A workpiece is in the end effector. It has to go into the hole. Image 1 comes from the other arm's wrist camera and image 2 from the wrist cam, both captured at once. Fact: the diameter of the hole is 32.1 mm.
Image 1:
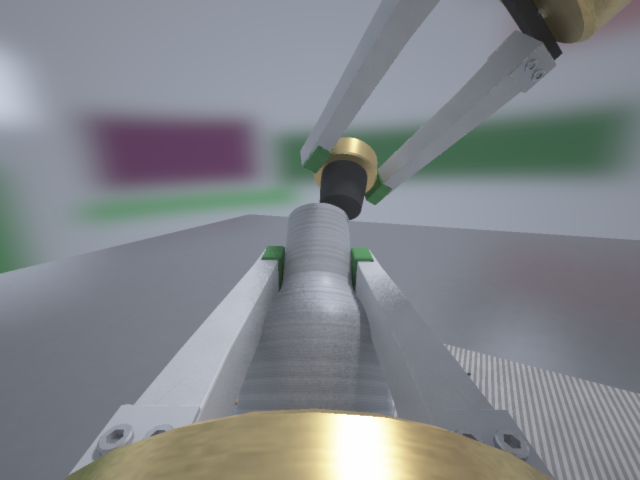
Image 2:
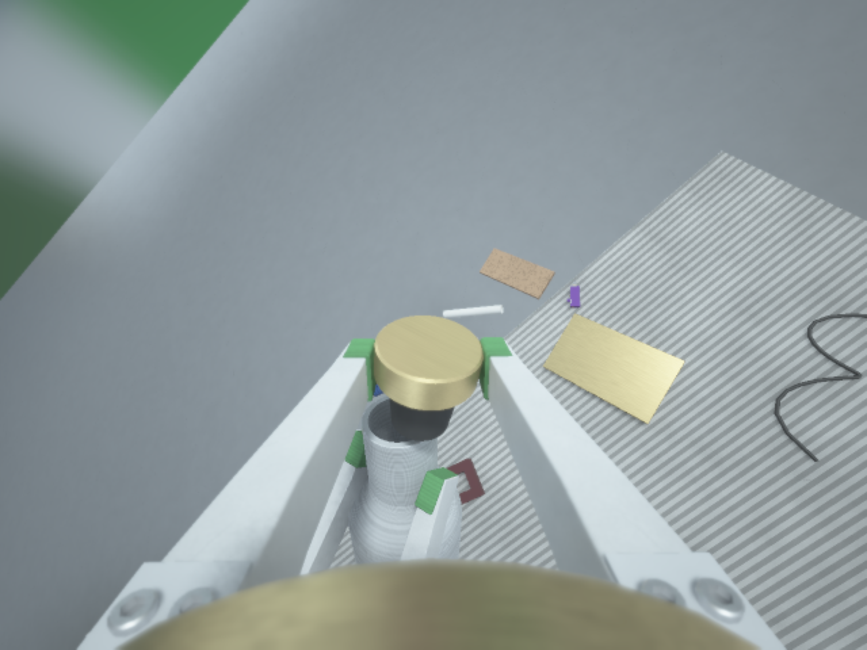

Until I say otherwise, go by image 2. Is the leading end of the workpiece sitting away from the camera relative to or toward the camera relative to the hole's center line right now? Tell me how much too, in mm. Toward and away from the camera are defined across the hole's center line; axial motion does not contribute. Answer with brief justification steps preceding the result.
Image 2: leading end at (420, 417), hole at (399, 418)
Image 1: leading end at (340, 208), hole at (318, 221)
Let g be the gap along the axis, d the offset away from image 2's camera, and s the offset to the right in image 2
s ≈ 9.8 mm
In image 2 it looks -0.6 mm out along the axis: 0.72 g + 0.69 d - 0.02 s = -0.6
In image 1 it looks 8.6 mm out along the axis: 0.82 g - 0.45 d - 0.36 s = 8.6
Solving: g = 9.2 mm, d = -10.2 mm
Final answer: toward, 10.2 mm
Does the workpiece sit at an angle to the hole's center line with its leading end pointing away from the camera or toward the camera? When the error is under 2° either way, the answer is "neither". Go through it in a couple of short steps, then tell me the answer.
If it were straight, the workpiece would be seen about 46° from end-on
It's seen about 42° from end-on
Its back end leans 46 - 42 = 4° toward the camera, so its leading end points away from the camera
Final answer: away
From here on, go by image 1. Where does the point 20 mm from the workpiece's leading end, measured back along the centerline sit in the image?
(343, 185)
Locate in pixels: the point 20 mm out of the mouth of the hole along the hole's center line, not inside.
(318, 197)
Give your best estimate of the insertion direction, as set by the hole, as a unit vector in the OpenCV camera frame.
[-0.01, 0.85, -0.52]
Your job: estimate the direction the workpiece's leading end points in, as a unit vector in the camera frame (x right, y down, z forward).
[-0.14, 0.84, -0.52]
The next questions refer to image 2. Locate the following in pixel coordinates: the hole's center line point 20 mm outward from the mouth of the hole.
(398, 387)
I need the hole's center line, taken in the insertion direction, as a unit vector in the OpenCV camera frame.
[0.00, 0.87, 0.50]
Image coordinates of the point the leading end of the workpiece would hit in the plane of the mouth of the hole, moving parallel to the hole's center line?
(420, 431)
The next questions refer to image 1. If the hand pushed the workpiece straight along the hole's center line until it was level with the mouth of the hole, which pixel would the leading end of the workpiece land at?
(340, 220)
